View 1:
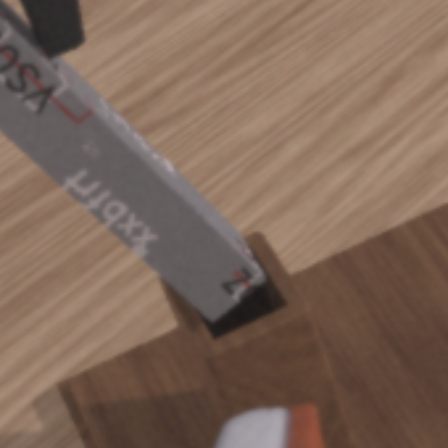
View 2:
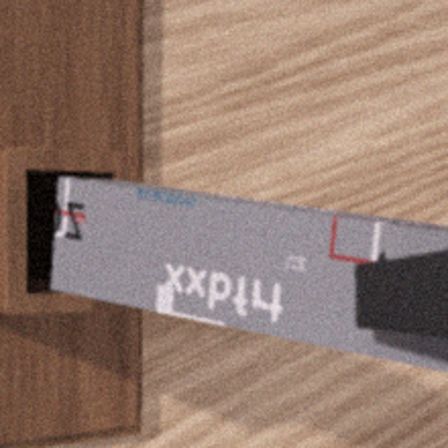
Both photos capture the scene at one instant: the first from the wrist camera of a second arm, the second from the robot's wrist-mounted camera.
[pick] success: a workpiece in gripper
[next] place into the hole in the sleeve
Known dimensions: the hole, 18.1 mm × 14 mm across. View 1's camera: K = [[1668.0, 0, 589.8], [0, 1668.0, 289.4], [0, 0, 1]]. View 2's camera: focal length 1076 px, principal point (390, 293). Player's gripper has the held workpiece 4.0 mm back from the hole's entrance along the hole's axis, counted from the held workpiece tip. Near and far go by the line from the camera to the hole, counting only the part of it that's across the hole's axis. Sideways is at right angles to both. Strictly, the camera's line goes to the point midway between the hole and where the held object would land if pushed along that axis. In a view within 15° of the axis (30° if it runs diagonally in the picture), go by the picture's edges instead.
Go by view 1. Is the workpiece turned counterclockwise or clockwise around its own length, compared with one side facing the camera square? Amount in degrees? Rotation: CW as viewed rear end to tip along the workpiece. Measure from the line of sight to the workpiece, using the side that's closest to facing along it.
11° clockwise
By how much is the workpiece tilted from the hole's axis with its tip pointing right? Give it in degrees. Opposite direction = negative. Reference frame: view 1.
20
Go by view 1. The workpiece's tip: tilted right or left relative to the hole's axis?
right
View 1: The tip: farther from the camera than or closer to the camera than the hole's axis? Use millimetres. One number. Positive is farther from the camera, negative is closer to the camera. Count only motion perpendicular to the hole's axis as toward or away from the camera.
0.0
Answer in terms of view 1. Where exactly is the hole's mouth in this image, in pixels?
(232, 291)
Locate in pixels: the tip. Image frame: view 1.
(225, 275)
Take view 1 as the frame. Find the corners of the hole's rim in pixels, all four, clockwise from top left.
(178, 277), (250, 244), (288, 305), (213, 340)
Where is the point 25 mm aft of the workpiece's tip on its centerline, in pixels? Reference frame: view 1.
(135, 190)
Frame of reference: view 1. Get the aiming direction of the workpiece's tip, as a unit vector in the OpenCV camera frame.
[0.44, 0.55, 0.71]
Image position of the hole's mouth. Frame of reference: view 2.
(72, 232)
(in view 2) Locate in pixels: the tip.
(85, 233)
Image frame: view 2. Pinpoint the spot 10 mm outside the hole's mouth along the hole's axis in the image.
(103, 234)
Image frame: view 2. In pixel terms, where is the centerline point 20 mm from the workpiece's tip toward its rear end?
(192, 251)
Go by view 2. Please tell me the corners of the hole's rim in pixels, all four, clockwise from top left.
(25, 168), (115, 172), (115, 291), (26, 294)
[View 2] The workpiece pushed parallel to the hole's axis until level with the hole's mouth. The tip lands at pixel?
(72, 232)
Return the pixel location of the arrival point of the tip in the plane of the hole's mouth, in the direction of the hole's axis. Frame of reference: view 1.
(231, 291)
